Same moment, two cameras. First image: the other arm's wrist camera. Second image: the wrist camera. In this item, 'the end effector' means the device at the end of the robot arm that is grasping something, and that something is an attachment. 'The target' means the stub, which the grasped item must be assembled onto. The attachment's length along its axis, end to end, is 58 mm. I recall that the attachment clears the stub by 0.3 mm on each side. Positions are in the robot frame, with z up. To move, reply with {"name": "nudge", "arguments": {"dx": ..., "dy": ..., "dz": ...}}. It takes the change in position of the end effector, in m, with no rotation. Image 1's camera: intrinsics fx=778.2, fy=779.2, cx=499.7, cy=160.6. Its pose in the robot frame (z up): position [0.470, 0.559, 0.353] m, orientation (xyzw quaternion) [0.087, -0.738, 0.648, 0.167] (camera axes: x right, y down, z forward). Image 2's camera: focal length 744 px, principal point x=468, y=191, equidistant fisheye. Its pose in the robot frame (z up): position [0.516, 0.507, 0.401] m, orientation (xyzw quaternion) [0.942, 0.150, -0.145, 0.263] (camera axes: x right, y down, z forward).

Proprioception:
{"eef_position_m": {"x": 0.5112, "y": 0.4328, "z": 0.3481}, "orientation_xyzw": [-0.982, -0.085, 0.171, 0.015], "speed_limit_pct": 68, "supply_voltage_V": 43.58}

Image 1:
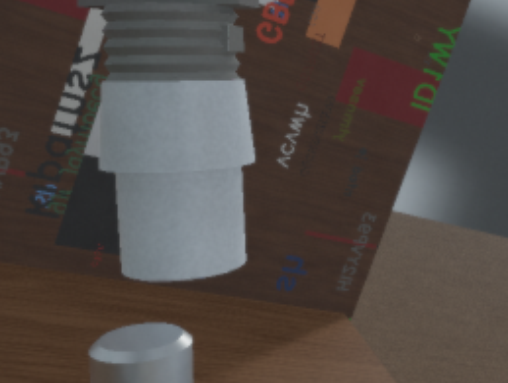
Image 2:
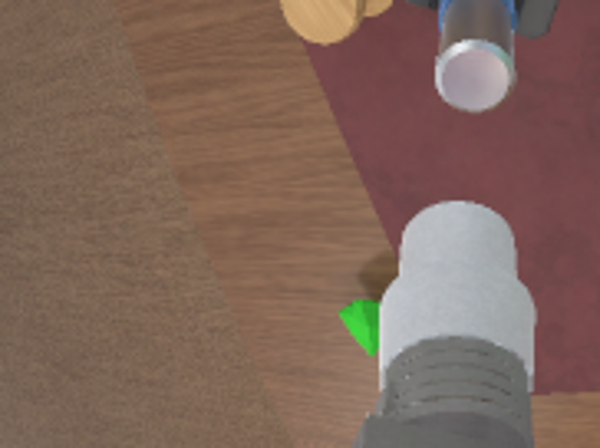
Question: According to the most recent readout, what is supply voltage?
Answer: 43.58 V
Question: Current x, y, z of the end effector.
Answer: {"x": 0.5112, "y": 0.4328, "z": 0.3481}
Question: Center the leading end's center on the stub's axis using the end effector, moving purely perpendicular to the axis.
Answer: {"name": "nudge", "arguments": {"dx": -0.0033, "dy": 0.0295, "dz": 0.0012}}
